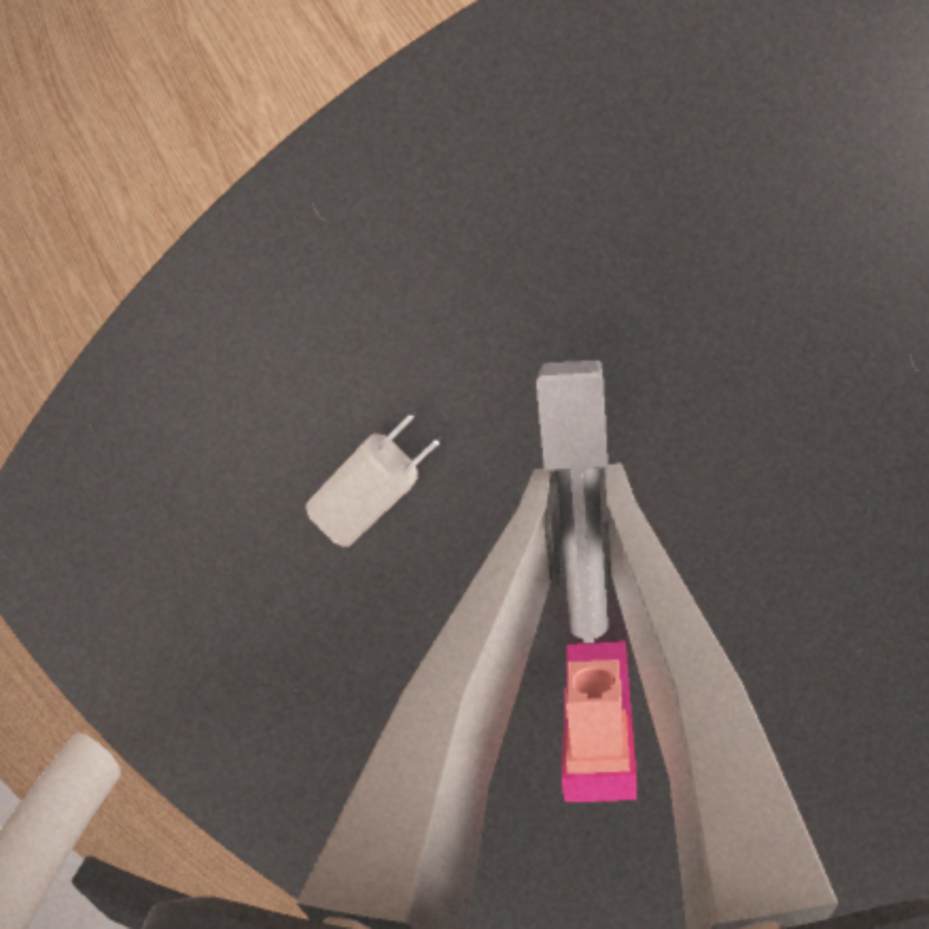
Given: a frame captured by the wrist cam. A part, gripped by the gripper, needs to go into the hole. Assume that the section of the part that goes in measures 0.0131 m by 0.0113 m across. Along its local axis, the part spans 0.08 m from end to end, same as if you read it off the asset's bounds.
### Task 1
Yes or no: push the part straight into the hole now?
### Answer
Yes. It's lined up and straight, so push it straight in.
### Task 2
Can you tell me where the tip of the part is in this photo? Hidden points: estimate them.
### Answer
(589, 628)
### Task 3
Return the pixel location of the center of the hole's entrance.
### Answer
(593, 680)
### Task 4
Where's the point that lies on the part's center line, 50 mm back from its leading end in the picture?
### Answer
(578, 479)
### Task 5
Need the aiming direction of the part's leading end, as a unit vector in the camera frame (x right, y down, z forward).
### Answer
[0.07, 0.95, 0.31]
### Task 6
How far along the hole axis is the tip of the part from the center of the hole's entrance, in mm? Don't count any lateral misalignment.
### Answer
22.5 mm
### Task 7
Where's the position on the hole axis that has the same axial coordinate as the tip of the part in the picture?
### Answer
(589, 627)
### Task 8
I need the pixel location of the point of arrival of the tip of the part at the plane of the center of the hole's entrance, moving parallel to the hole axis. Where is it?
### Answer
(592, 681)
